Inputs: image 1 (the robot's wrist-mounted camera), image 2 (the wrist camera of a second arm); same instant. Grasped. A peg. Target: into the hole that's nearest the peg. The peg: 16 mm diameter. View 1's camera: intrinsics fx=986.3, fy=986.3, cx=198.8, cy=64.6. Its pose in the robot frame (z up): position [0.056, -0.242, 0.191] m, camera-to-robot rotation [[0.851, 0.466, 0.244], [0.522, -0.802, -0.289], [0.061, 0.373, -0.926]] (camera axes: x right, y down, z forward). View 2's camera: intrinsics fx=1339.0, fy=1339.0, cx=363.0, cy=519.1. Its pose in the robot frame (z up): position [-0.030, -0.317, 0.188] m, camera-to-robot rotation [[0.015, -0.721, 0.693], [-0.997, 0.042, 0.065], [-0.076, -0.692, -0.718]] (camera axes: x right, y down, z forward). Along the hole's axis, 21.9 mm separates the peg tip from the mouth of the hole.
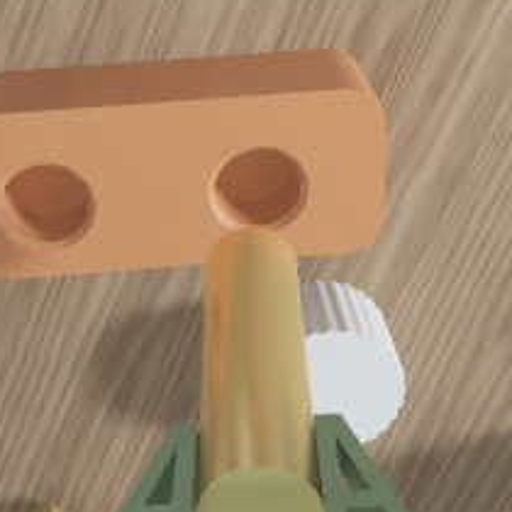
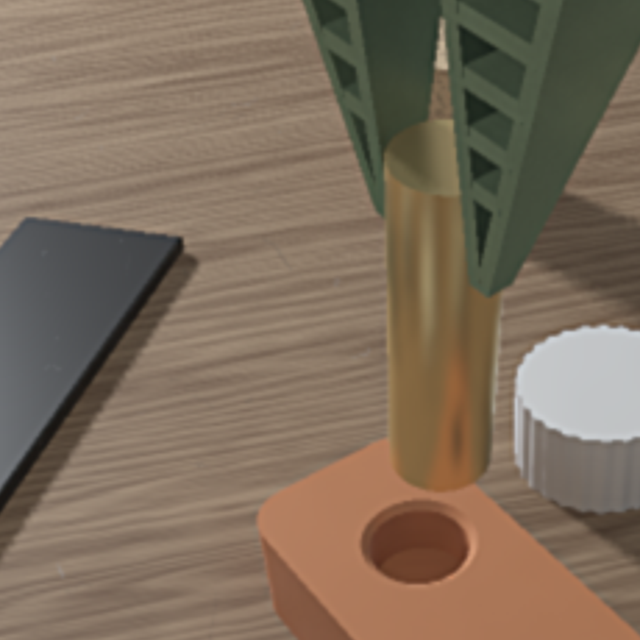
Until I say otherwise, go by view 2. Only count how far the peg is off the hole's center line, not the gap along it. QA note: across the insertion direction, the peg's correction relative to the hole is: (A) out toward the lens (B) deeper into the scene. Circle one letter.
B
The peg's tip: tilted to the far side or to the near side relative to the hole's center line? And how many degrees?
far side, 4°
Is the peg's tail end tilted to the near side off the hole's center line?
yes
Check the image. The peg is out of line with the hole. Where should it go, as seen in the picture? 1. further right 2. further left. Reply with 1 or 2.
2
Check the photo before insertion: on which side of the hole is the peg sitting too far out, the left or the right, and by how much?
The right, 4 mm
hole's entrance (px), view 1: (258, 191)
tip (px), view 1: (251, 266)
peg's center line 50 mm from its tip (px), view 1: (259, 485)
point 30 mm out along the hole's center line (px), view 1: (279, 279)
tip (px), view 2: (440, 453)
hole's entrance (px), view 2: (418, 541)
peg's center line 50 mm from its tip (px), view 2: (447, 189)
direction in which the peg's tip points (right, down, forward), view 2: [0.03, 0.64, 0.77]
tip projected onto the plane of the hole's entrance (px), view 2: (444, 547)
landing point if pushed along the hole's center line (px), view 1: (239, 204)
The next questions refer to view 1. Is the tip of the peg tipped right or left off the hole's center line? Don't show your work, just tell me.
right
